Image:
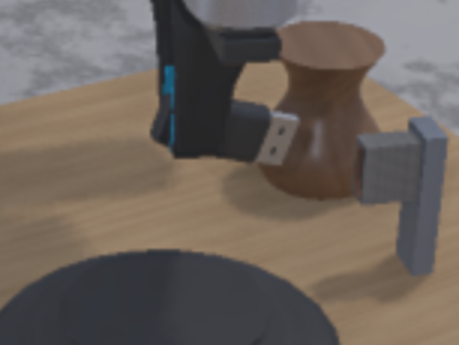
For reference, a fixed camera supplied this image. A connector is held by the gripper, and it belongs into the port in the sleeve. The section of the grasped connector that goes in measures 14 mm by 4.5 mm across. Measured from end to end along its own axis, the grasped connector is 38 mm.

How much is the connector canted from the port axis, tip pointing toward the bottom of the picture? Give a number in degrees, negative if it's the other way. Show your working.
Tip at (287, 139)
30 mm back along its center line: (189, 122)
If it were straight, that would be at (179, 149)
The difference has a component of 25.8 px toward the top of the picture
At about 3.83 px/mm, that's 25.8 / 3.83 = 6.7 mm
Its tail end leans asin(6.7 / 30) = 13° that way, so its tip points toward the bottom of the picture
Final answer: 13

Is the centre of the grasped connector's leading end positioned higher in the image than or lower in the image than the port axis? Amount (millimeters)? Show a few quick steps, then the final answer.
Tip at (287, 139), port at (359, 170)
Gap along the axis ≈ 14.8 mm
Pushed straight in, it lands at (339, 134)
Its miss has a component of 38.0 px toward the top of the picture
Scale that way ≈ 3.74 px/mm
Offset = 38.0 / 3.74 = 10.2 mm
Final answer: Higher, 10.2 mm

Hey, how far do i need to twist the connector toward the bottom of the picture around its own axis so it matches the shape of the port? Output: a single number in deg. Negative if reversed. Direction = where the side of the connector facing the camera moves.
-2

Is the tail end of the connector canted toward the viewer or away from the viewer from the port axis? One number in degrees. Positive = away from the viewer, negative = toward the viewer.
-15
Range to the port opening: 43.3 cm
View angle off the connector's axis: 60 degrees
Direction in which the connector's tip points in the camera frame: [0.84, 0.17, 0.51]
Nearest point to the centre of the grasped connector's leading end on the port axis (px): (305, 176)
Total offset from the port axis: 16.2 mm
